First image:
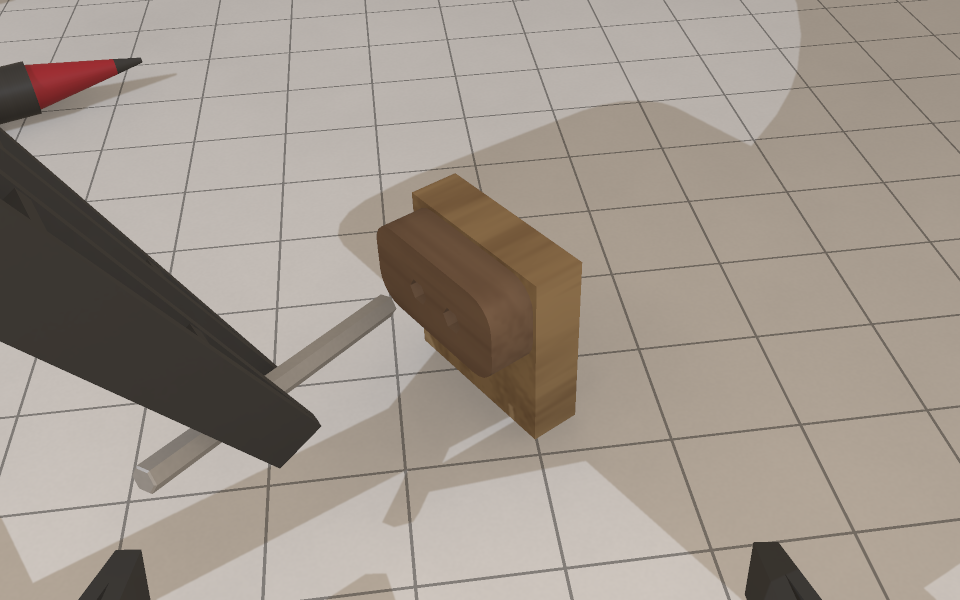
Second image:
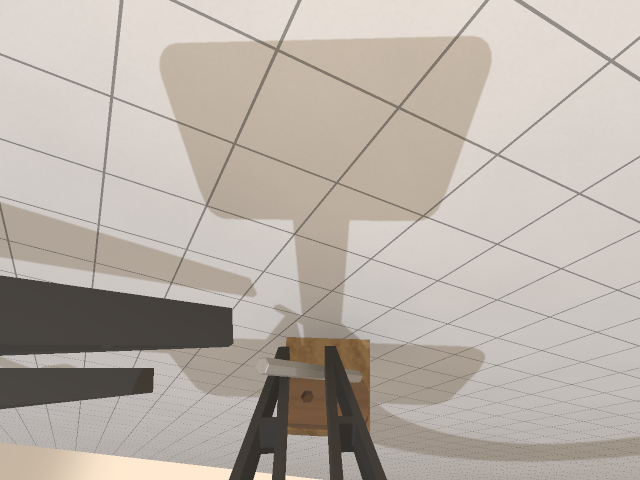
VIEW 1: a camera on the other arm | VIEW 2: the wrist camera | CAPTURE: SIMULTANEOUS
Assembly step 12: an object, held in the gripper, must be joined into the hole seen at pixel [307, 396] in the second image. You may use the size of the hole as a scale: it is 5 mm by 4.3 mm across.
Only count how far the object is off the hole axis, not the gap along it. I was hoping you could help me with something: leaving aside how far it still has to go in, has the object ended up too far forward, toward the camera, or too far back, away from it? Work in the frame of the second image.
back

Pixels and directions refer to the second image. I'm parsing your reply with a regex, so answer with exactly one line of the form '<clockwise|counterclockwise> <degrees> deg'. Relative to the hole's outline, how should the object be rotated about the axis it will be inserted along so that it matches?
clockwise 5 deg

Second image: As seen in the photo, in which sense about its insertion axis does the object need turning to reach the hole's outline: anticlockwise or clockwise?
clockwise

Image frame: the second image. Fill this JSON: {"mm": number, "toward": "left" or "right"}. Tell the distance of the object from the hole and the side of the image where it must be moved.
{"mm": 19.8, "toward": "left"}

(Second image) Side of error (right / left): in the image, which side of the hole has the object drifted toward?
Right

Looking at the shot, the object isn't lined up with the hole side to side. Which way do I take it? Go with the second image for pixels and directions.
Left

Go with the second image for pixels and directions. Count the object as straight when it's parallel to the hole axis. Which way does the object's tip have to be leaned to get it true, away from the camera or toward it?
Toward

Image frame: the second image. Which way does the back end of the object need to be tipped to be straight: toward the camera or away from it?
The back end needs to be tipped away from the camera.

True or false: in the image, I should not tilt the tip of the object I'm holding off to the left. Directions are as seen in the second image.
False

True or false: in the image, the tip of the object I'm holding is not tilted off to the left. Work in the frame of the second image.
True

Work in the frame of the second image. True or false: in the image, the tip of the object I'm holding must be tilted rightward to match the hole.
False
